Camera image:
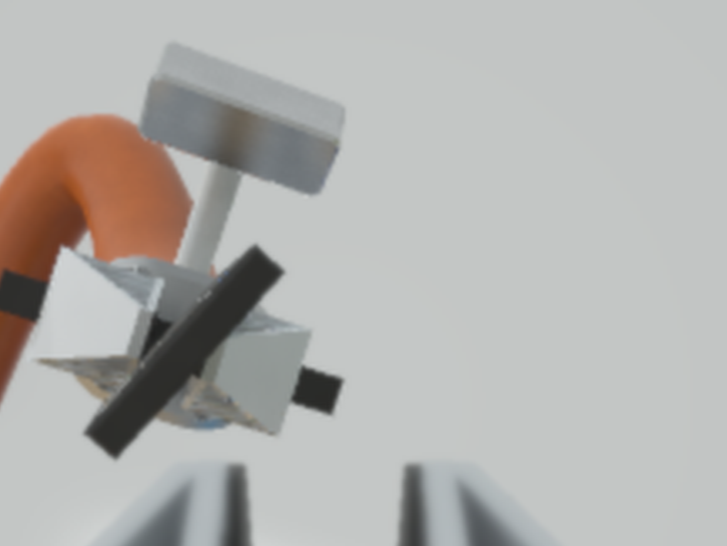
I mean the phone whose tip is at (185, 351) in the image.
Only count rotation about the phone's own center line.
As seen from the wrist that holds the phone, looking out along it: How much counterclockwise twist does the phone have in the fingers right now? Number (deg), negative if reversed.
24
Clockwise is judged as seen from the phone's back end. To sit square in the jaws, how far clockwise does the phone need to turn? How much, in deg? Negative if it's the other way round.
24
